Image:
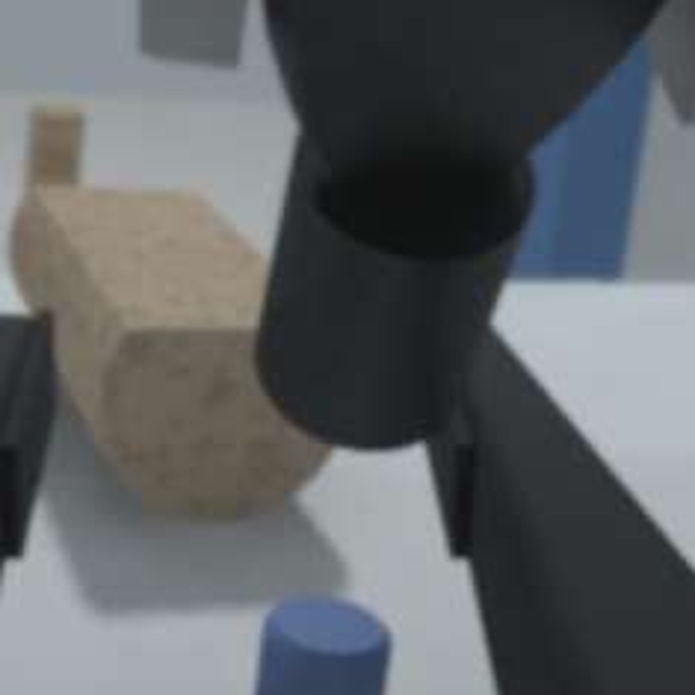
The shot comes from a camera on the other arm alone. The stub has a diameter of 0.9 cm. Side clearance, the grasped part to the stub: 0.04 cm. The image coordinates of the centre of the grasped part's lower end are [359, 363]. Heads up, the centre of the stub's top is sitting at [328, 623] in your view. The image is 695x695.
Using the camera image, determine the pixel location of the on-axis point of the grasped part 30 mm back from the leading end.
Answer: [449, 46]

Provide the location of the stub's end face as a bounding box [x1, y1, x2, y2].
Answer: [273, 596, 384, 653]

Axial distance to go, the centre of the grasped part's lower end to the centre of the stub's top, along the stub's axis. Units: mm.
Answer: 17.0 mm

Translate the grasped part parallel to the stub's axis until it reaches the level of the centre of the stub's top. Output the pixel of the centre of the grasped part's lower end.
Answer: [329, 588]

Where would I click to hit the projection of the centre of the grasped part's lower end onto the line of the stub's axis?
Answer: [359, 389]

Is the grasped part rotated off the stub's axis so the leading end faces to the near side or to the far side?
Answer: far side

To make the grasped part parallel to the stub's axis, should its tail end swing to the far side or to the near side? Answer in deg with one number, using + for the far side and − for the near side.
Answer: 33

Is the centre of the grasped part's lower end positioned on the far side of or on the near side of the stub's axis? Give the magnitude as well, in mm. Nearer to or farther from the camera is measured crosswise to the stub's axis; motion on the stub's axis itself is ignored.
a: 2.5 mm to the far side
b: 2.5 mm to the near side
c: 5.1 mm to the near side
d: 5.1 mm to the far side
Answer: d

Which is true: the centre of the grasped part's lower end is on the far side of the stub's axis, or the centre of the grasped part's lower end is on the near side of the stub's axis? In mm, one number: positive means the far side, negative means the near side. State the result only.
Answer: 5.1

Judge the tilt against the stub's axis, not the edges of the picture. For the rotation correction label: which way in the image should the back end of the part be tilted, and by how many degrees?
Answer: Left, 5°

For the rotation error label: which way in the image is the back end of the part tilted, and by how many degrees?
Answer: Right, 5°
